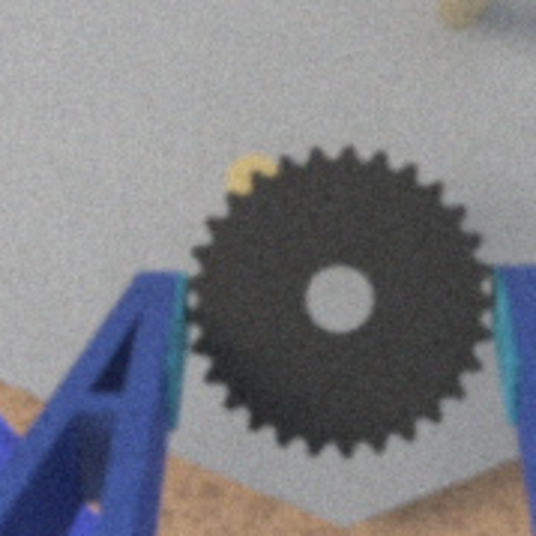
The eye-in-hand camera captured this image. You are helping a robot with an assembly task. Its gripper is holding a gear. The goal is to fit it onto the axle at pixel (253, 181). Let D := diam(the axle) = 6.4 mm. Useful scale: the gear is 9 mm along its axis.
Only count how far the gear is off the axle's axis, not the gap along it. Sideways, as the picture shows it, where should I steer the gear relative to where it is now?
Further left
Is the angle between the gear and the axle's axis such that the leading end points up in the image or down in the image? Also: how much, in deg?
0.0 degrees
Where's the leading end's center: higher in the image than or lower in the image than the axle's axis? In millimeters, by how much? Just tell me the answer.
13.2 mm lower
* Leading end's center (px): (339, 298)
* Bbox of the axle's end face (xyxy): [225, 154, 280, 209]
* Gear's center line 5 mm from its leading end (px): (339, 300)
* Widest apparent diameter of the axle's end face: 56 px
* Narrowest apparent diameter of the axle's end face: 55 px
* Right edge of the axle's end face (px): (280, 181)
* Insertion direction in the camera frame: [0.01, 0.03, 1.00]
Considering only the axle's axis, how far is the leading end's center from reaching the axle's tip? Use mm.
Hard to tell when looking along the axis: roughly 0 to 18 mm. A side view would help.
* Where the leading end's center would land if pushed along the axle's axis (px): (339, 296)
